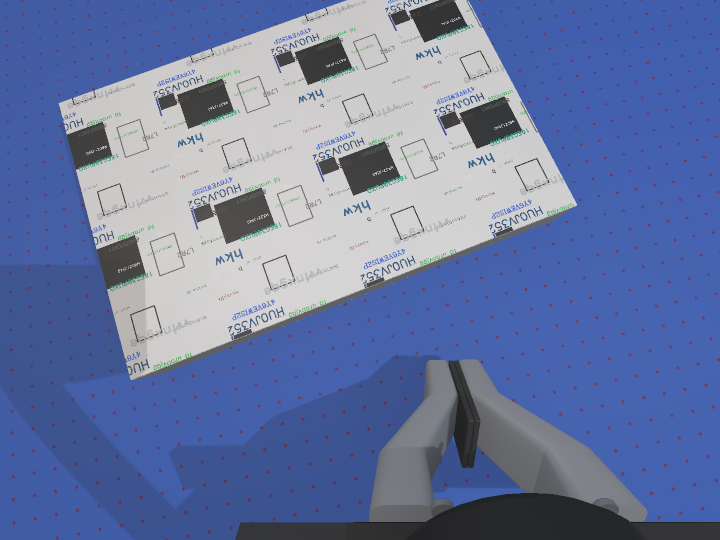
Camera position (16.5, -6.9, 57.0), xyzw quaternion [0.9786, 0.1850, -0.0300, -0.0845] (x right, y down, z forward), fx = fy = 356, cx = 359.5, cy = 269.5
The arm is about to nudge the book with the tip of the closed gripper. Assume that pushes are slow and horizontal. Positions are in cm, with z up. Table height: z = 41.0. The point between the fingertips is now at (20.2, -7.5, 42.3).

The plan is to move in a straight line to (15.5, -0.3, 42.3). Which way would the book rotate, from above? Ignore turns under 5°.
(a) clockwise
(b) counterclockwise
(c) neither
b
